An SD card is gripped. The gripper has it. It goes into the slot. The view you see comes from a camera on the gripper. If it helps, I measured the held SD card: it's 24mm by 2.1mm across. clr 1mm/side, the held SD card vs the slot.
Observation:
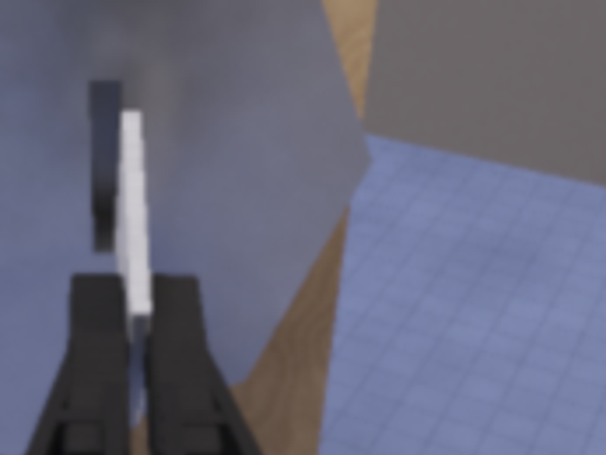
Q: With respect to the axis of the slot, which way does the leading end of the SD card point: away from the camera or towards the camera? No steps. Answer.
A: Towards
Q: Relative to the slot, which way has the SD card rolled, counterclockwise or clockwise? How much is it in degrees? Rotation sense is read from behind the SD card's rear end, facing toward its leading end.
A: 2 degrees clockwise
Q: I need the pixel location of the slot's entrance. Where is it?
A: (105, 170)
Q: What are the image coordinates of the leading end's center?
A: (126, 177)
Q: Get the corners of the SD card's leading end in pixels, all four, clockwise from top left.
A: (122, 110), (139, 110), (130, 237), (115, 237)
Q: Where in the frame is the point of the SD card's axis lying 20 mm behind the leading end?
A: (131, 294)
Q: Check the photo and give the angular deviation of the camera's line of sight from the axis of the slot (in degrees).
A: 26
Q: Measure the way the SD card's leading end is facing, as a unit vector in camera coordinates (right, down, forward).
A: [-0.03, -0.81, 0.59]
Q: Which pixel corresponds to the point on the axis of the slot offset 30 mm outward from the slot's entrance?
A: (107, 285)
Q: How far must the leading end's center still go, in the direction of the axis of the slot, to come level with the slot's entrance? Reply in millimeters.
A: 4.1 mm
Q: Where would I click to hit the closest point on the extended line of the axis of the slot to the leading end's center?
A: (106, 184)
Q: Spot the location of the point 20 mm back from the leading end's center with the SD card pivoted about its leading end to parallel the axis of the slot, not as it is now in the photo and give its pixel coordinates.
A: (130, 252)
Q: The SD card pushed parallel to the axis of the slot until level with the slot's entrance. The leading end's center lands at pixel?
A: (126, 164)
